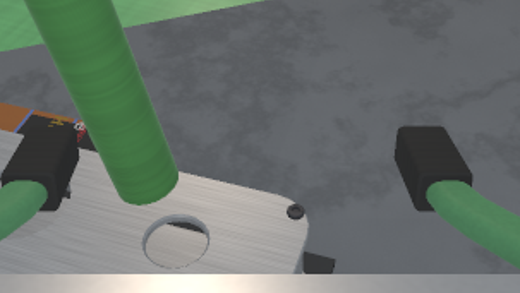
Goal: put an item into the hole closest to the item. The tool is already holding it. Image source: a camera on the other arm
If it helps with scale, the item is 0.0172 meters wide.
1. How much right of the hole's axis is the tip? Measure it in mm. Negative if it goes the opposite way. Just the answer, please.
-4.4
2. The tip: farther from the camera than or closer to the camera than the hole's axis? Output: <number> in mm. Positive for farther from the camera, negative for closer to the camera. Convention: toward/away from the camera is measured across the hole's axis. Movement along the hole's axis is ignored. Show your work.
Tip at [147, 181], hole at [175, 240]
Gap along the axis ≈ 16.1 mm
Pushed straight in, it lands at [155, 219]
Its miss has a component of 24.6 px farther from the camera
Scale that way ≈ 2.75 px/mm
Offset = 24.6 / 2.75 = 8.9 mm
Answer: 8.9
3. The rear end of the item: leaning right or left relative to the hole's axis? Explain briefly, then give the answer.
Tip at [147, 181]
50 mm back along its center line: [80, 26]
If it were straight, that would be at [116, 26]
The difference has a component of 36.0 px left
At about 4.61 px/mm, that's 36.0 / 4.61 = 7.8 mm
Its rear end leans asin(7.8 / 50) = 9° that way, so its tip points right
Answer: left
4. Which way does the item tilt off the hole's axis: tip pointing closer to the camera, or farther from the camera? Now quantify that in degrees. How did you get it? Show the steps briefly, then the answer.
If it were straight, the item would be seen about 44° from end-on
It's seen about 48° from end-on
Its rear end leans 48 - 44 = 4° farther from the camera, so its tip points closer to the camera
Answer: closer, 4 degrees
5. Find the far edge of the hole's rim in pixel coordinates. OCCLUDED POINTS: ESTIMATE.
[171, 216]
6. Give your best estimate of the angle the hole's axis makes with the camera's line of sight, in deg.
38 degrees
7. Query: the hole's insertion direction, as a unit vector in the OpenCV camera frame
[0.05, 0.70, 0.71]
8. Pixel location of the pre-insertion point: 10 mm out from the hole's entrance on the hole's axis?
[171, 217]
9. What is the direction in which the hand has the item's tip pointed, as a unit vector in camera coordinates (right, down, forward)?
[0.21, 0.71, 0.68]
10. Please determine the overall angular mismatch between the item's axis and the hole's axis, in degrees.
10 degrees
